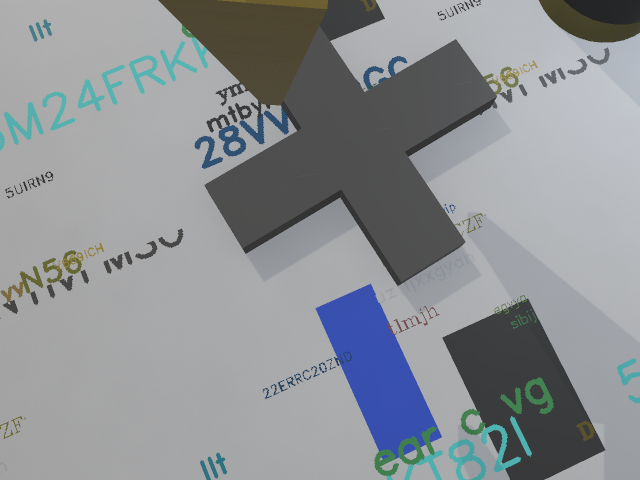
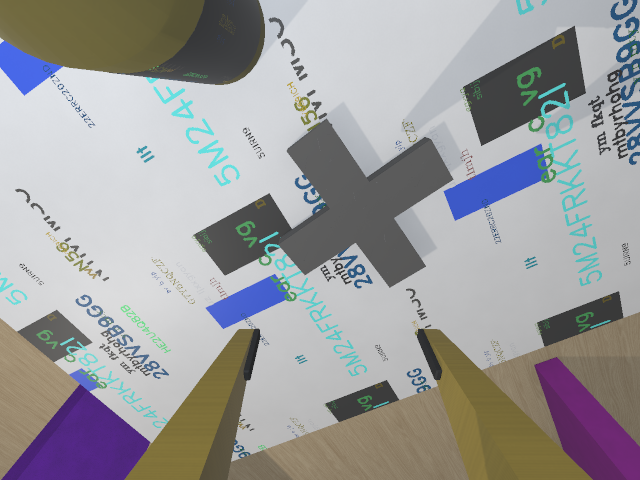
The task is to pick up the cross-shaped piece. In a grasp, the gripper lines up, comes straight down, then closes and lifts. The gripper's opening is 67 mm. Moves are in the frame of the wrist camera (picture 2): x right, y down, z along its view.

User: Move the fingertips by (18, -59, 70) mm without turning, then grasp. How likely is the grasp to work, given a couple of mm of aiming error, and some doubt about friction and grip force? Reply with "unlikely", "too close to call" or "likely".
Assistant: likely

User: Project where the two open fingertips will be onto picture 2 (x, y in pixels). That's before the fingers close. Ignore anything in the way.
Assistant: (309, 209) and (412, 210)

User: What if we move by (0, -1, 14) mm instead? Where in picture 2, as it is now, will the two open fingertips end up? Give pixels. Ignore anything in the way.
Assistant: (265, 321) and (407, 321)

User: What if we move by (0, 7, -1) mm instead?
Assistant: (259, 349) and (418, 349)
